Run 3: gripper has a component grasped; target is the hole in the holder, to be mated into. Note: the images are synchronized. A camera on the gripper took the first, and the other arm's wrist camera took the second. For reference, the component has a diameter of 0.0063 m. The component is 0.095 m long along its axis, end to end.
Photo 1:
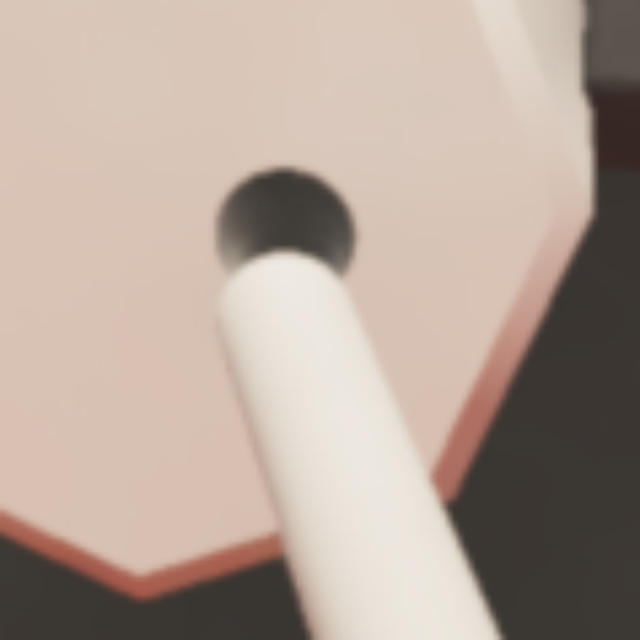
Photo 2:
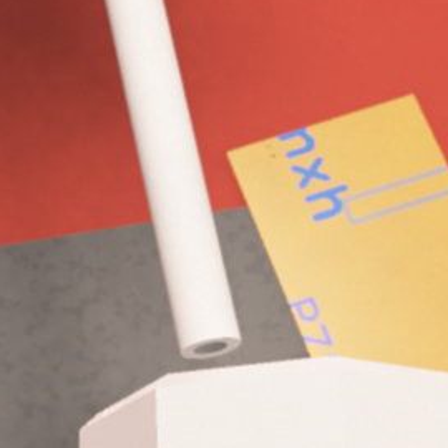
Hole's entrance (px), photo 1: (285, 236)
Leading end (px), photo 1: (284, 322)
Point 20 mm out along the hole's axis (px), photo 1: (258, 352)
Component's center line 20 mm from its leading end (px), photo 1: (336, 460)
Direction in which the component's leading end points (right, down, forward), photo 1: [0.03, -0.14, 0.99]
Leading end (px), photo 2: (210, 348)
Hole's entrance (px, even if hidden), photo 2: (221, 420)
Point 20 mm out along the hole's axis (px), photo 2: (212, 234)
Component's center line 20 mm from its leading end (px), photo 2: (172, 174)
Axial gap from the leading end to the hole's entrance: 8 mm
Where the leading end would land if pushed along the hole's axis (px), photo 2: (214, 425)
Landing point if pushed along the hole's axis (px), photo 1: (294, 276)

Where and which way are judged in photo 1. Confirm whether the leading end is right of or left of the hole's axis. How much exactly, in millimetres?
1 mm right

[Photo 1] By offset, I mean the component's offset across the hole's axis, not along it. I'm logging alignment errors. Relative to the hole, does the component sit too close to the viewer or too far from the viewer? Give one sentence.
It sits too far from the viewer.

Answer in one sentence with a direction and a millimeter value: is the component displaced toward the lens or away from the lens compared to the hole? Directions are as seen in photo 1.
It is displaced 2 mm away from the lens.

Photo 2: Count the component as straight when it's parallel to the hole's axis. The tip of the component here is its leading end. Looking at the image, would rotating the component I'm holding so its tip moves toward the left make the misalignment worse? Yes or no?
No

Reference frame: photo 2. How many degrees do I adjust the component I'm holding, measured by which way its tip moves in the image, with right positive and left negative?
-9°
